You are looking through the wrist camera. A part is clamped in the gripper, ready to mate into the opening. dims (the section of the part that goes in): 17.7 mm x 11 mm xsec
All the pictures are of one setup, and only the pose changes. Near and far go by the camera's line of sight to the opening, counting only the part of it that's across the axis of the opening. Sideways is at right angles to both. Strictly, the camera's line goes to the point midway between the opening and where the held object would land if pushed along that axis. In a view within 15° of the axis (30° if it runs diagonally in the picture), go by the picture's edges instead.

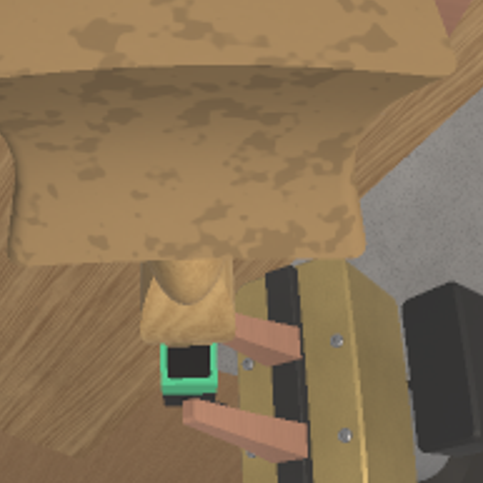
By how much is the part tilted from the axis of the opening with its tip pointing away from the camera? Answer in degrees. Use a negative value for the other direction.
0

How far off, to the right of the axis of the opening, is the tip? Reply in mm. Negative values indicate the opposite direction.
0

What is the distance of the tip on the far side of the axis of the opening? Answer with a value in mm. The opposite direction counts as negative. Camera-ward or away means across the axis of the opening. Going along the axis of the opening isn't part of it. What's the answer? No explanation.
0

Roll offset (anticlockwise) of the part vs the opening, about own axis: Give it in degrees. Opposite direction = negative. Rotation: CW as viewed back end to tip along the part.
0
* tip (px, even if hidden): (187, 316)
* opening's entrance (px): (188, 345)
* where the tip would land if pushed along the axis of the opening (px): (188, 344)

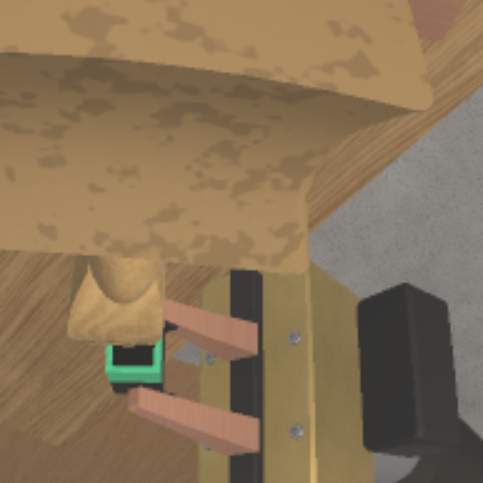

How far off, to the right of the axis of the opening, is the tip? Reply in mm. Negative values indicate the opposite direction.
-4

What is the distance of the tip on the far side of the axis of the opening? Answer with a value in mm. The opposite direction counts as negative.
-4

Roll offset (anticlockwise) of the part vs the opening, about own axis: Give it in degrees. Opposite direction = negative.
0
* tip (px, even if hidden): (112, 315)
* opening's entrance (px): (134, 335)
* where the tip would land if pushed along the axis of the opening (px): (123, 351)

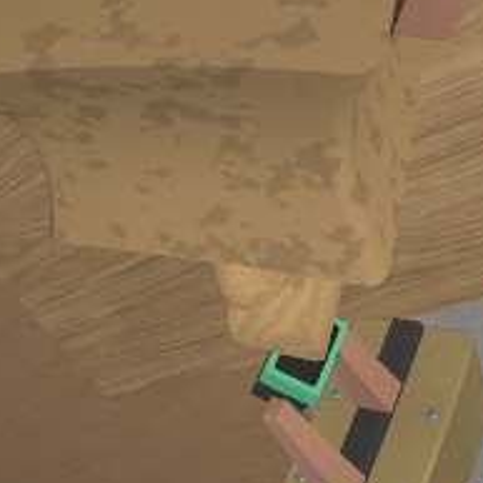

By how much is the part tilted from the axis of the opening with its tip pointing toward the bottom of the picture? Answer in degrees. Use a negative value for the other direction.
4

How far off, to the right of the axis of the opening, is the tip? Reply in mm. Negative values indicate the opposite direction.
-3

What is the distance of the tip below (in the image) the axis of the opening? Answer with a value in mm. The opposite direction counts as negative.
-1

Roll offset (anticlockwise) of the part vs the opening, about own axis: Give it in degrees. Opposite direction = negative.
9
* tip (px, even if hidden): (306, 328)
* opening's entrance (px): (307, 347)
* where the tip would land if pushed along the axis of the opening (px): (295, 344)

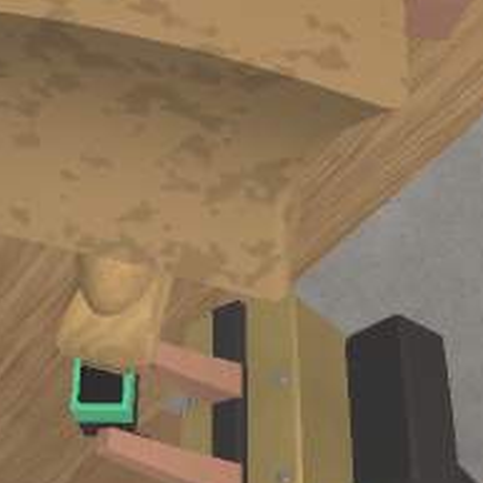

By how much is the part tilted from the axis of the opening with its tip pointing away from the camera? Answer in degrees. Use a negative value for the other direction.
4

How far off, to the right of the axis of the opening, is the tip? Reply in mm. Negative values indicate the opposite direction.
5

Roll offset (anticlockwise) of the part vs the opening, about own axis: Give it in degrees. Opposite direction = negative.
-10
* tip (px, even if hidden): (115, 342)
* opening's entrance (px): (102, 370)
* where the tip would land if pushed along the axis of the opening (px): (122, 369)

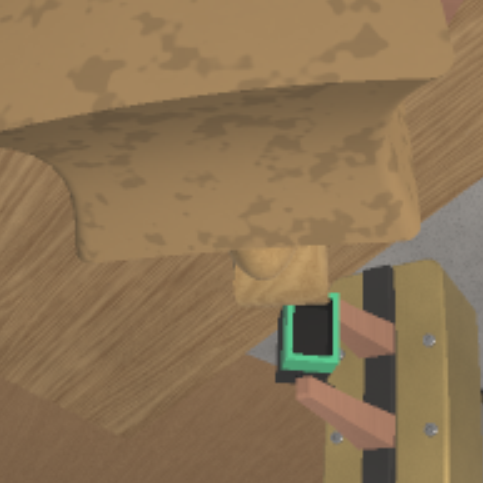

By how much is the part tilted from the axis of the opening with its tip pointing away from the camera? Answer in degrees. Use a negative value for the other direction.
11

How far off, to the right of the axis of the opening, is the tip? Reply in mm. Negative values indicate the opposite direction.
-10

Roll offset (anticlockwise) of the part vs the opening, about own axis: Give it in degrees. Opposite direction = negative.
3
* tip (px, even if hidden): (291, 275)
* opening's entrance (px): (313, 325)
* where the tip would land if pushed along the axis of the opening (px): (277, 318)

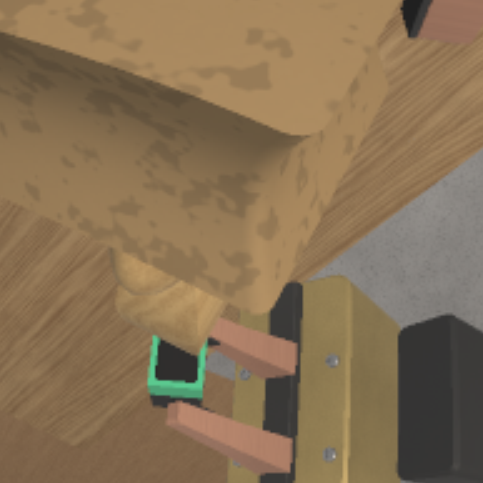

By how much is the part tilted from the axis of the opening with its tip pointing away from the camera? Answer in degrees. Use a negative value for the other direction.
0

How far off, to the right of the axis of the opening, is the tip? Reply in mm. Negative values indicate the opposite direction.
3

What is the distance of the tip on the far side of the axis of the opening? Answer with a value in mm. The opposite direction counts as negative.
-1

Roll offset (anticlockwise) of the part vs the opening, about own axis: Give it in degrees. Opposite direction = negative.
-23
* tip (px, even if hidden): (189, 318)
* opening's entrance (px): (178, 349)
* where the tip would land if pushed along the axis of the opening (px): (190, 352)

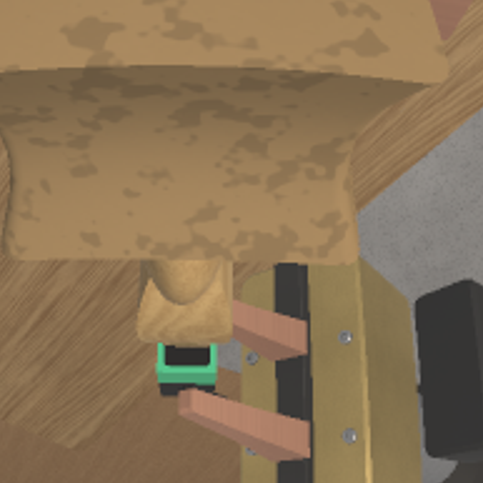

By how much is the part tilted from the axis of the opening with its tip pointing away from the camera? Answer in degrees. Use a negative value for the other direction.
0

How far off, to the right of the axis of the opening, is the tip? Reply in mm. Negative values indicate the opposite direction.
0

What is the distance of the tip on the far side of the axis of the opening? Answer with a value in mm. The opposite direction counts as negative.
0

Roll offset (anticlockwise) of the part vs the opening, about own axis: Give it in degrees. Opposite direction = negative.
0
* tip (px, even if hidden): (187, 316)
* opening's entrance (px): (187, 332)
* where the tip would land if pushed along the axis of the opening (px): (187, 332)
